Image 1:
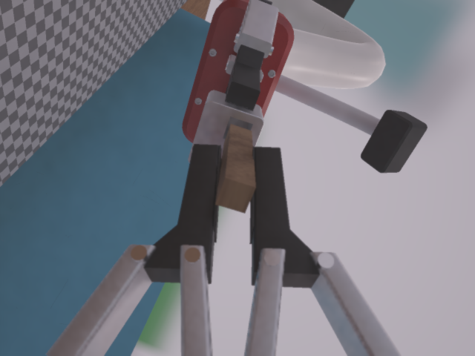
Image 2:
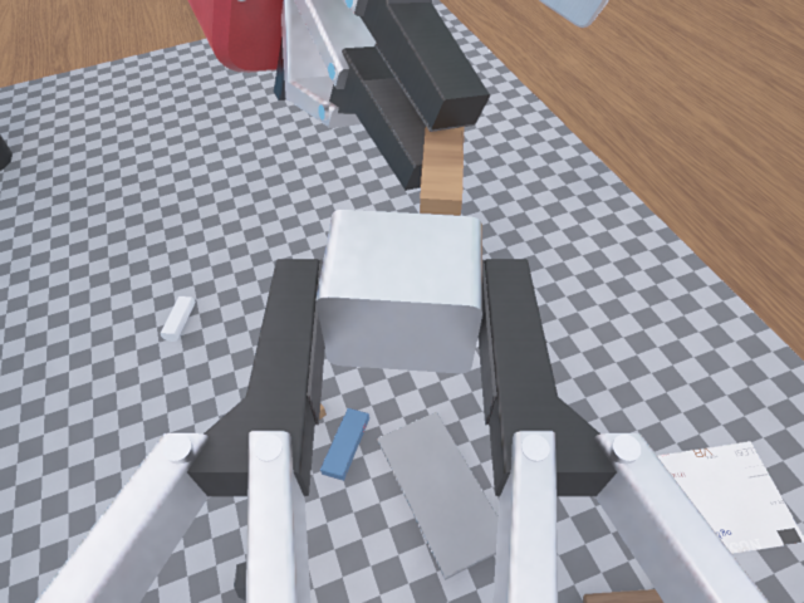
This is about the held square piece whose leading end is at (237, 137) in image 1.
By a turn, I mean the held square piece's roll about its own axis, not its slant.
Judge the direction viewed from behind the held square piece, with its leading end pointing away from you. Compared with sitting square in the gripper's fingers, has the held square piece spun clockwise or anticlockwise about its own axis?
clockwise
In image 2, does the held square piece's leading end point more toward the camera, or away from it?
toward
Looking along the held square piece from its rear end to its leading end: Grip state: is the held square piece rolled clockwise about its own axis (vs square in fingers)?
yes
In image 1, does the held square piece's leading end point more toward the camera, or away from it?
away
